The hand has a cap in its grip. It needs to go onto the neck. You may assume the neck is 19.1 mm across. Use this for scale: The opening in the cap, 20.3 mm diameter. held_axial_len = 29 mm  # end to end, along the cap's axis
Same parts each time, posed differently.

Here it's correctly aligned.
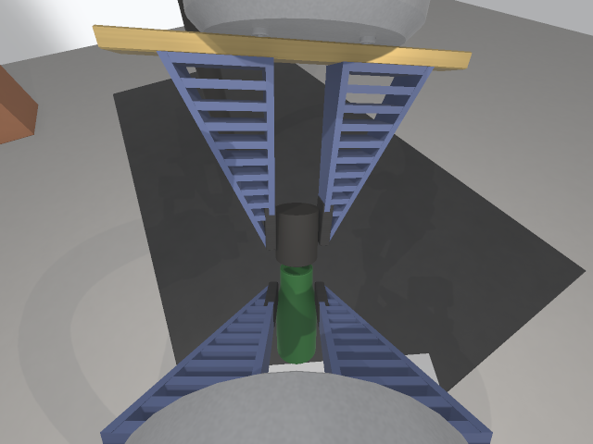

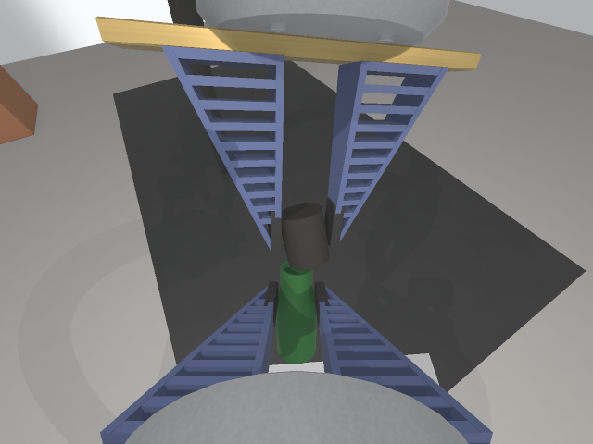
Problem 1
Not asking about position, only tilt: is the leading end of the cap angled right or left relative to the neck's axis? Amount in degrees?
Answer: Right, 11°

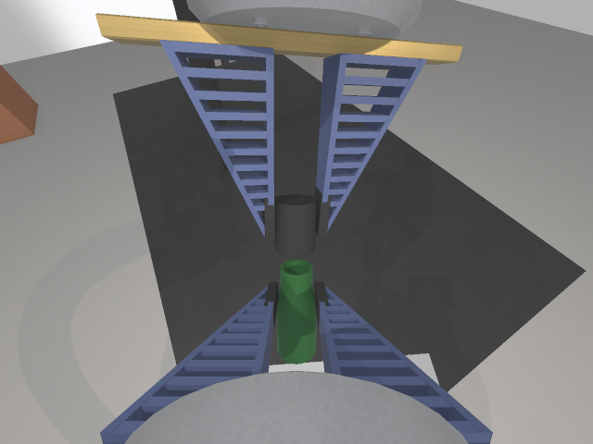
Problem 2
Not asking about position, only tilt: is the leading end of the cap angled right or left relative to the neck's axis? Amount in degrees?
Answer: 0°

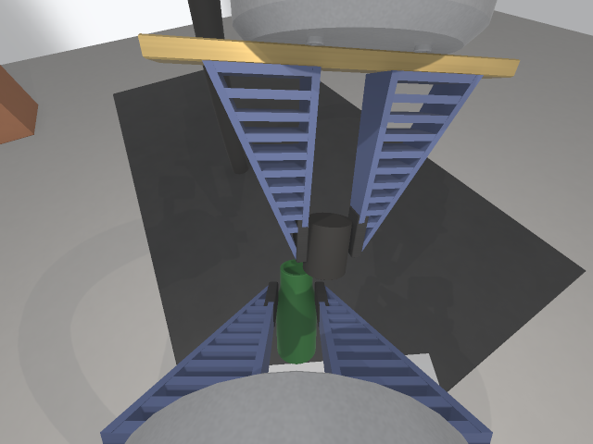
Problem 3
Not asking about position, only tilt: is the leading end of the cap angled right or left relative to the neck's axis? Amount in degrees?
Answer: Left, 3°

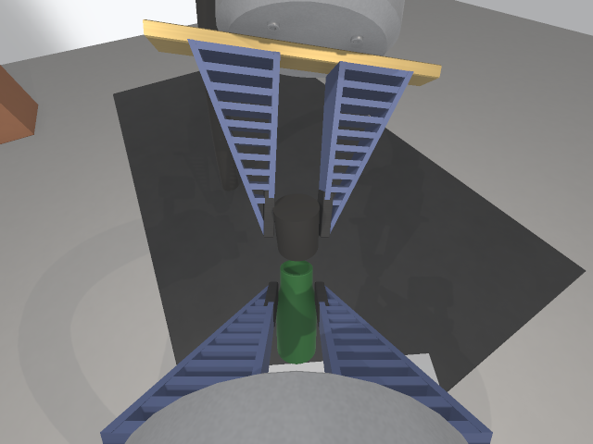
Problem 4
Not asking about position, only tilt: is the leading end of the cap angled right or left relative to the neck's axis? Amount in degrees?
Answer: Right, 2°

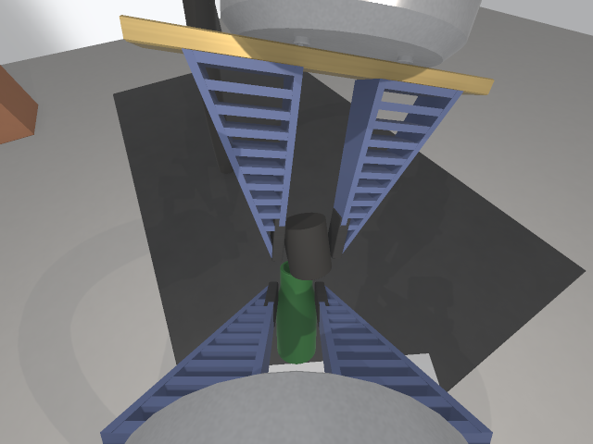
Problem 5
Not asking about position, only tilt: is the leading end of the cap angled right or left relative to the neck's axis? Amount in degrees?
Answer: Right, 9°

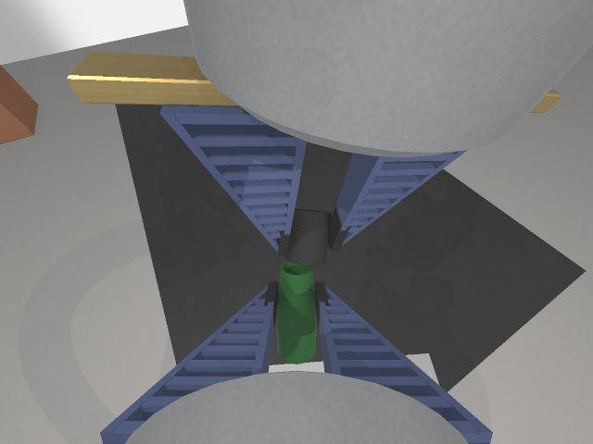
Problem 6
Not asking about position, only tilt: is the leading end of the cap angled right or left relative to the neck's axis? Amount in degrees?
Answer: Left, 6°

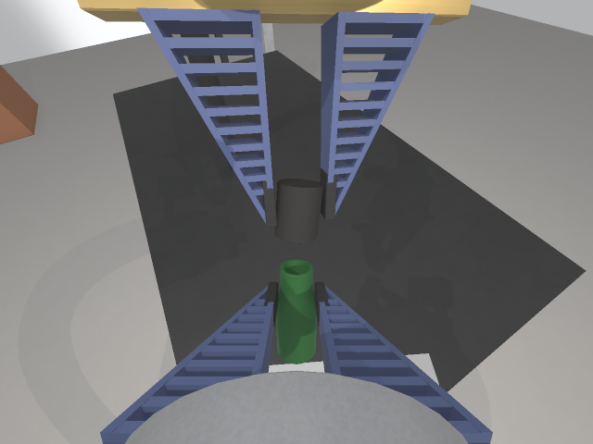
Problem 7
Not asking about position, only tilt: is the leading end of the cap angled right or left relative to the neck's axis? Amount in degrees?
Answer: Left, 4°
